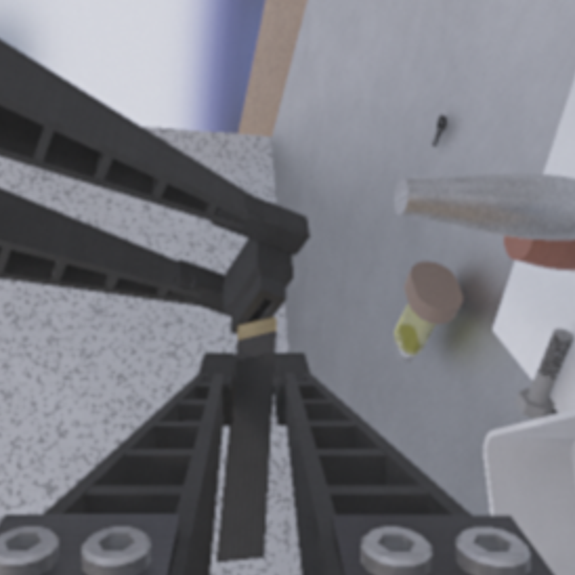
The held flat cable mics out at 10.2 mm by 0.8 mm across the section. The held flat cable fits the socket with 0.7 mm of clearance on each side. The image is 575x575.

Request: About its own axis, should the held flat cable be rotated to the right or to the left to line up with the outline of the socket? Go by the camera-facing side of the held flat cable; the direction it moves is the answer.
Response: left
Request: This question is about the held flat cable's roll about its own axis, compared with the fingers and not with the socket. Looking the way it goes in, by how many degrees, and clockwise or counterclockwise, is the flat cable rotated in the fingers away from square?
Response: It's rotated 27° counterclockwise away from square.
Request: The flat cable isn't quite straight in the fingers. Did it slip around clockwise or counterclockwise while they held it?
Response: It slipped around counterclockwise, 27 degrees.
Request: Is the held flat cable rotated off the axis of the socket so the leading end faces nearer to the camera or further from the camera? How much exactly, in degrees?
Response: 8° nearer
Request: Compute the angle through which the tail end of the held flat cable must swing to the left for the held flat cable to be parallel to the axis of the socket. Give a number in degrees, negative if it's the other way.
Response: -4
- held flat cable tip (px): (257, 322)
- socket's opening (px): (257, 316)
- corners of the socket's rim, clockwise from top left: (264, 299), (273, 302), (251, 332), (243, 329)
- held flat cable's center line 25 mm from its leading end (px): (250, 415)
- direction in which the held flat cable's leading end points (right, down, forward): [0.08, -0.75, 0.66]
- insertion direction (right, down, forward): [0.01, -0.66, 0.75]
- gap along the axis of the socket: 2.3 mm
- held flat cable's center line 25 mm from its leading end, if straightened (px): (258, 407)
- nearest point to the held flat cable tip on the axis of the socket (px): (257, 323)
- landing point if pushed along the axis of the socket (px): (257, 315)
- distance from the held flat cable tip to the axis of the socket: 0.1 mm
